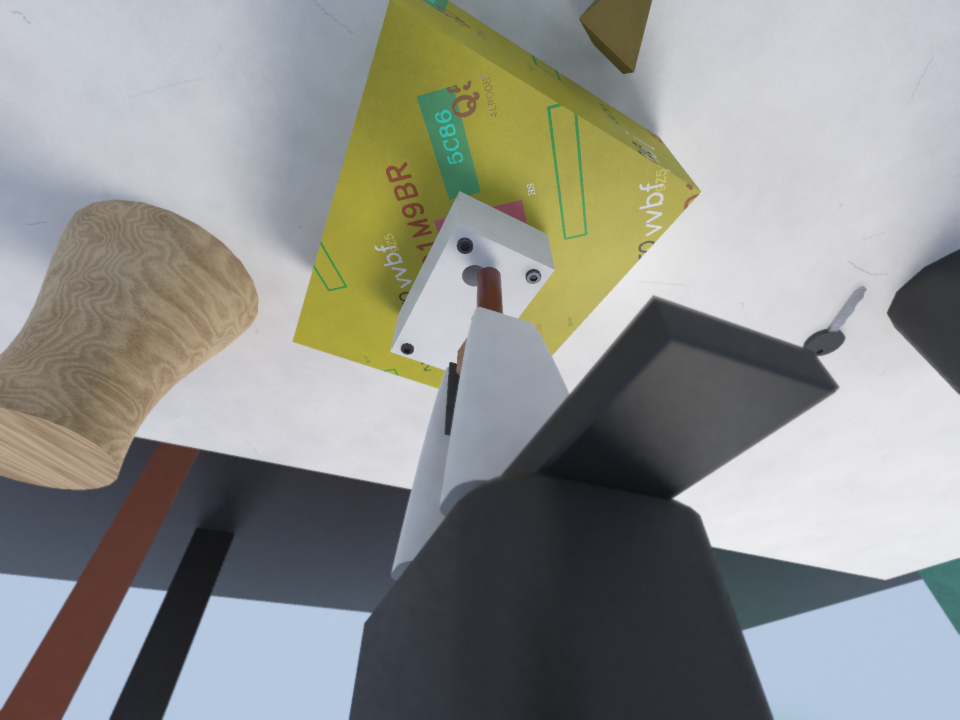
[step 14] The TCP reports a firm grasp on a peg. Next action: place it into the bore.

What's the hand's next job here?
Move the peg 0.50 cm to the left and 0.20 cm away from the viewer. Then guide it straight in.
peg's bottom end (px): (488, 277)
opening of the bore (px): (474, 276)
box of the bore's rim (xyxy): [461, 265, 487, 286]
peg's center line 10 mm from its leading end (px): (489, 294)
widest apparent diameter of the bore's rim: 26 px
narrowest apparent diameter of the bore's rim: 21 px
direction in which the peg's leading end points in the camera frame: [0.00, -0.72, 0.69]
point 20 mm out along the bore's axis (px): (474, 312)
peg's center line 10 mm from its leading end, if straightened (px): (489, 294)
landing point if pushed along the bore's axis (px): (488, 271)
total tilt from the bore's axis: 0°
